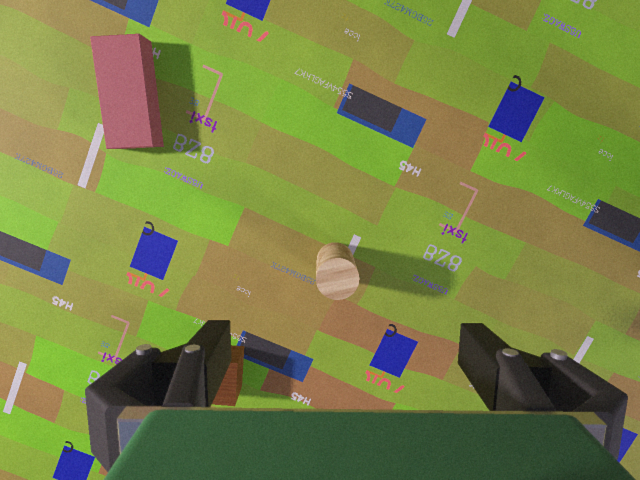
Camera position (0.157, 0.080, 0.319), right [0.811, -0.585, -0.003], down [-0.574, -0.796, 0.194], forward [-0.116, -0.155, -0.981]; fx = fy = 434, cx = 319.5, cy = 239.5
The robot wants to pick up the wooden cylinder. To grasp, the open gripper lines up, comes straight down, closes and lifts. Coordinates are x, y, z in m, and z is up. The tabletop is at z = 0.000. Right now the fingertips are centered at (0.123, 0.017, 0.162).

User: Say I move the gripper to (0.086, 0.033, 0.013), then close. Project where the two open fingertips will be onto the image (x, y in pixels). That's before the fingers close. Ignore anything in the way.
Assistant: (218, 265) and (339, 266)

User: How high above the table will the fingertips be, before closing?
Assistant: 0.013 m

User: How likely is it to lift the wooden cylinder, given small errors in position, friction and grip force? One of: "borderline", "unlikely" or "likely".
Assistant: unlikely
